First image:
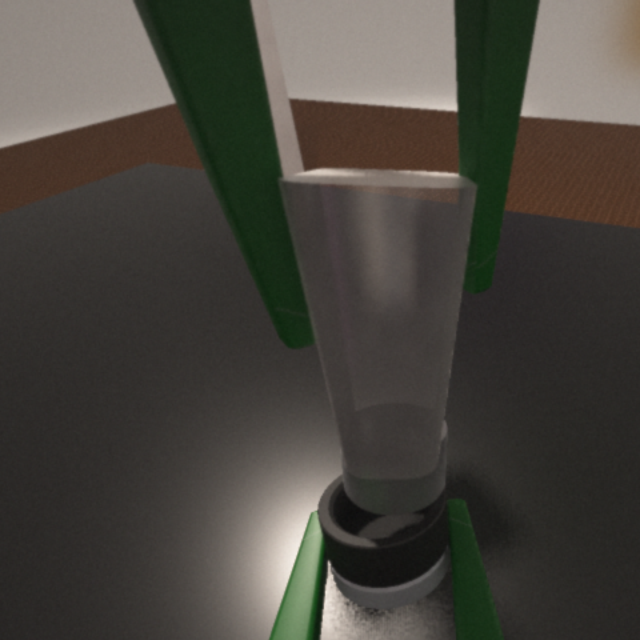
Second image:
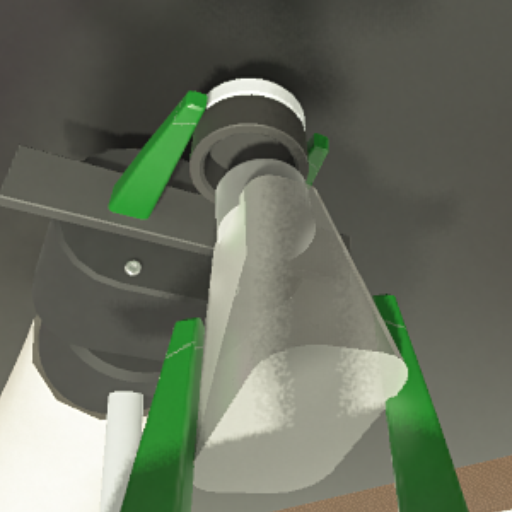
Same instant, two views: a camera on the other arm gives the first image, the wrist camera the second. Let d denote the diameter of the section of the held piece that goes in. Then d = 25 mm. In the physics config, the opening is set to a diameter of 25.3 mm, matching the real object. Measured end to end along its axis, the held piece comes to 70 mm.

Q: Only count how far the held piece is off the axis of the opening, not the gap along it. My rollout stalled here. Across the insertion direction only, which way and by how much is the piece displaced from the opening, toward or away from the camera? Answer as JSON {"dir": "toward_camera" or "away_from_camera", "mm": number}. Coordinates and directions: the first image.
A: {"dir": "toward_camera", "mm": 1.9}
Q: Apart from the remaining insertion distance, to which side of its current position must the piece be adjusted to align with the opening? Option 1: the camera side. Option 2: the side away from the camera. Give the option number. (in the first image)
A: 2
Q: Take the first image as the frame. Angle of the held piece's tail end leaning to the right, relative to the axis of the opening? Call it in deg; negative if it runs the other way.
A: 5
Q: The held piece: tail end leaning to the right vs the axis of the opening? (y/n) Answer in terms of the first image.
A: Yes
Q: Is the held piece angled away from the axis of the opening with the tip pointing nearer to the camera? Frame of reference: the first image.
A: Yes
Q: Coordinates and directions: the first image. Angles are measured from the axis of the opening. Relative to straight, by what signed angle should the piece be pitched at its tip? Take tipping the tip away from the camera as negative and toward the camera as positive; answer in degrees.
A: -3°
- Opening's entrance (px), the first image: (382, 498)
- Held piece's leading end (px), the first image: (395, 483)
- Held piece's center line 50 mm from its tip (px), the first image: (389, 283)
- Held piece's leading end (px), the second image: (261, 192)
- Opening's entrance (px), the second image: (249, 171)
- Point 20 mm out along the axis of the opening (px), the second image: (248, 222)
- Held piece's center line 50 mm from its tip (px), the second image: (283, 341)
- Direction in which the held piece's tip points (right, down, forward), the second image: [-0.23, -0.61, 0.76]
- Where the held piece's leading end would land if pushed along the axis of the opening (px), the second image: (261, 179)
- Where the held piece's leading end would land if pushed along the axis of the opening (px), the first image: (398, 500)
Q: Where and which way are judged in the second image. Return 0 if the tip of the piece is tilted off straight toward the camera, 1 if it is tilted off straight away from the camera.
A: 1
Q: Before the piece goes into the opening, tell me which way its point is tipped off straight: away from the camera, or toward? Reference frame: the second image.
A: Away
